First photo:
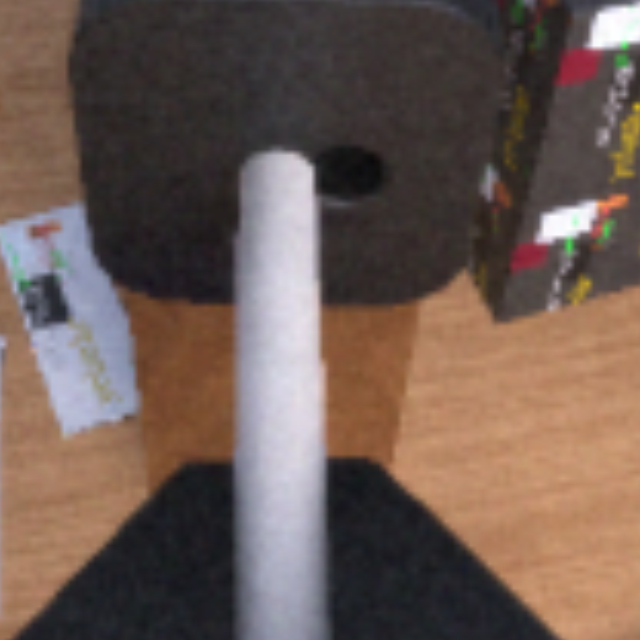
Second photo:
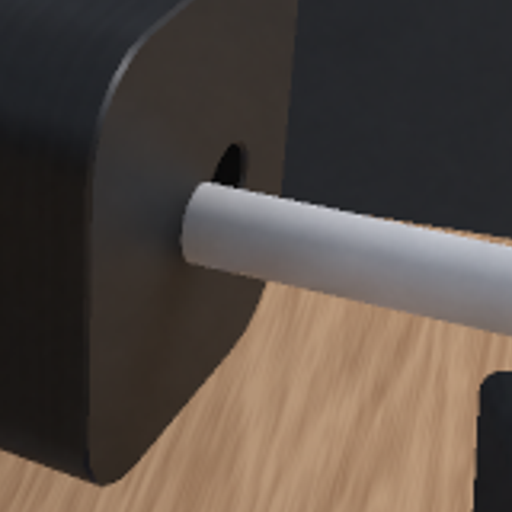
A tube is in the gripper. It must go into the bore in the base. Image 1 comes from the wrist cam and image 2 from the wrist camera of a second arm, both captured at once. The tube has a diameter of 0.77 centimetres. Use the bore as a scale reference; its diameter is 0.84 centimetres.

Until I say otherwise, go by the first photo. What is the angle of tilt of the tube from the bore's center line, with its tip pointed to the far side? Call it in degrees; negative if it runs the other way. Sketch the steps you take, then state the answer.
If it were straight, the tube would be seen about 47° from end-on
It's seen about 43° from end-on
Its tail end leans 47 - 43 = 4° to the near side, so its tip points to the far side
Answer: 4
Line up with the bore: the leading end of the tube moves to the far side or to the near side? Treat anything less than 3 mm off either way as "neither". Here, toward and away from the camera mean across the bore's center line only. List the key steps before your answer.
The first photo: tip at [277, 178], bore at [345, 176]
The second photo: tip at [199, 222], bore at [227, 187]
Let g be the gap along the axis, d the offset away from the first photo's camera, and s the offset to the right in the first photo
s ≈ -7.0 mm
In the first photo it looks 0.0 mm out along the axis: 0.73 g + 0.68 d + 0.02 s = 0.0
In the second photo it looks 4.0 mm across the axis (down is positive): 0.81 d - 0.59 s = 4.0
Solving: g = 0.3 mm, d = -0.2 mm
Answer: neither
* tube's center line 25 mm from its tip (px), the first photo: [278, 363]
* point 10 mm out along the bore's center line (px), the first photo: [347, 250]
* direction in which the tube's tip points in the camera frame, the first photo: [-0.03, -0.80, 0.60]
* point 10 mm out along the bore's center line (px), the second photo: [322, 215]
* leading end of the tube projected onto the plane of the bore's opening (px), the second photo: [194, 221]
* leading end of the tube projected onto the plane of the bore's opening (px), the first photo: [277, 175]
